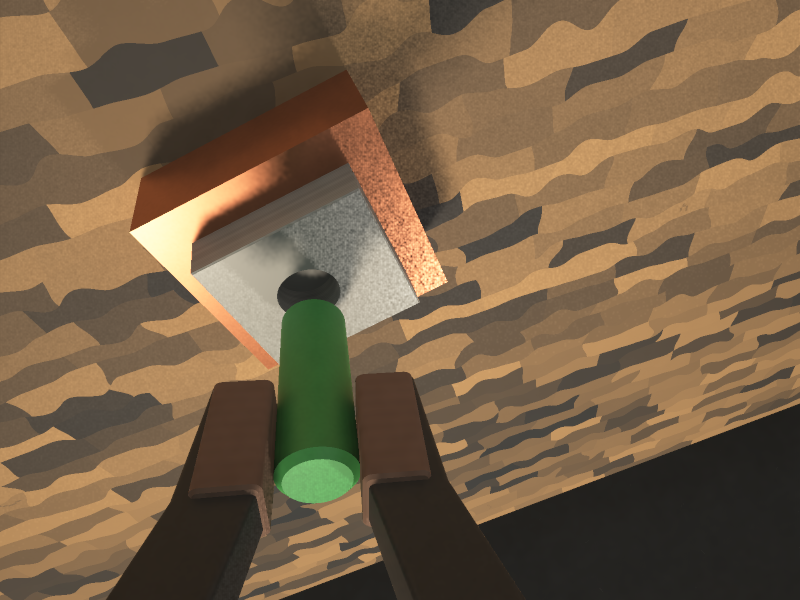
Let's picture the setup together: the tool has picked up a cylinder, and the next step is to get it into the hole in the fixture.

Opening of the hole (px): (309, 294)
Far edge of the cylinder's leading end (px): (317, 340)
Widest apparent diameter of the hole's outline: 64 px
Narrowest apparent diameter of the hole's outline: 47 px
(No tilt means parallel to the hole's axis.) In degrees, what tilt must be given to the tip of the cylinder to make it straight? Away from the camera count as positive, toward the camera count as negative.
-6.4°
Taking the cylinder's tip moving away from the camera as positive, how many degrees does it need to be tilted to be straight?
-6.4°
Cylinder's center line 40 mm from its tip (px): (318, 479)
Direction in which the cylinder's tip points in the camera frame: [-0.15, -0.58, 0.80]
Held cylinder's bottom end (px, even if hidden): (313, 321)
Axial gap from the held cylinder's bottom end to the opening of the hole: 5.5 mm
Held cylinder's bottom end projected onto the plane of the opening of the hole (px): (310, 304)
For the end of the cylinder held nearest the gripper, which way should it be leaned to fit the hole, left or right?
right
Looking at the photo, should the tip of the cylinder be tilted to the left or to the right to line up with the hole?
To the left.
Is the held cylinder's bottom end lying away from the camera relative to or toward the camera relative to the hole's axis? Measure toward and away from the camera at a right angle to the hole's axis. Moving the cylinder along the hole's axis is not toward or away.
Away
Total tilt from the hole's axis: 8.8°
